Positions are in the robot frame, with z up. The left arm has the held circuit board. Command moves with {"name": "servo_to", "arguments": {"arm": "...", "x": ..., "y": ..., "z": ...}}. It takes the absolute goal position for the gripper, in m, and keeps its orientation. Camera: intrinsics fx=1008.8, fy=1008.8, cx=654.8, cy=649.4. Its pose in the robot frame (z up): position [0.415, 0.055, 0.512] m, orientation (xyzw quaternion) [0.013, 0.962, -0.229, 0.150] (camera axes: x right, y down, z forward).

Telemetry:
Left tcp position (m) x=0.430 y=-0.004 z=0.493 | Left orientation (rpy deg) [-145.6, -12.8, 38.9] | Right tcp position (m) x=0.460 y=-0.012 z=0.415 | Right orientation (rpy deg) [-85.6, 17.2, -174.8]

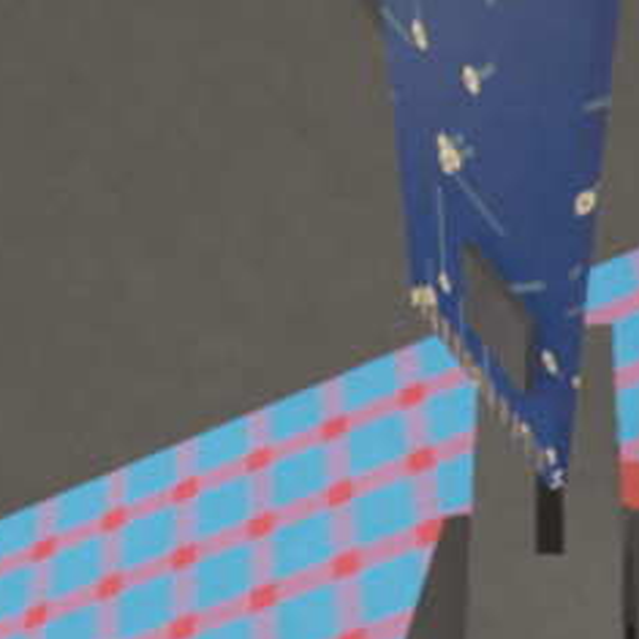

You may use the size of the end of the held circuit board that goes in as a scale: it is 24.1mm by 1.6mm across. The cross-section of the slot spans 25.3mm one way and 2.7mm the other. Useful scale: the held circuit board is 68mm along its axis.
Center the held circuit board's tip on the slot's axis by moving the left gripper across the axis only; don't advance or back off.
{"name": "servo_to", "arguments": {"arm": "left", "x": 0.426, "y": -0.006, "z": 0.492}}
